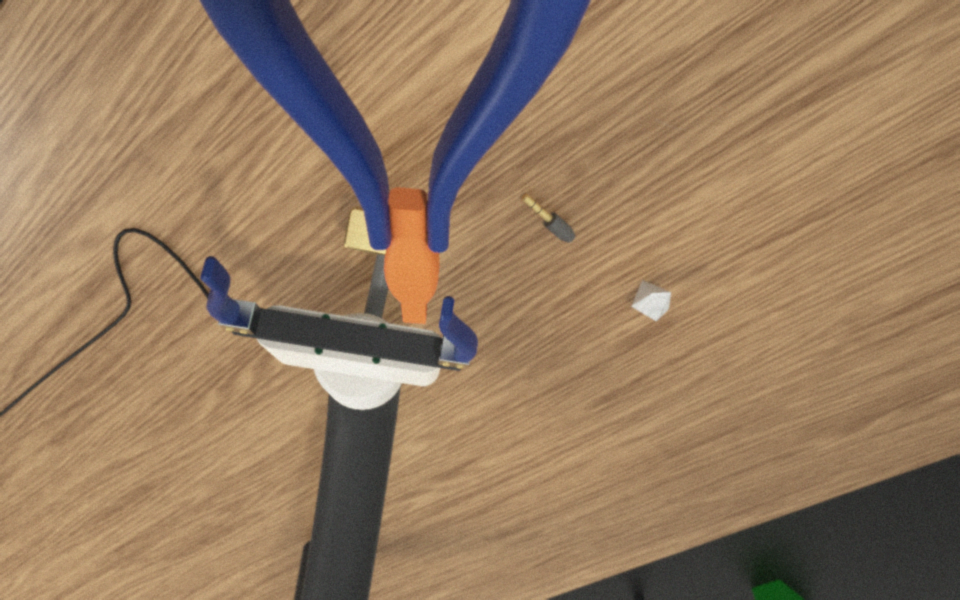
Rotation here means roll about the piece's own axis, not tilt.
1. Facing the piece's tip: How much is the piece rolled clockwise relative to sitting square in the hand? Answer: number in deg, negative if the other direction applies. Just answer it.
-3
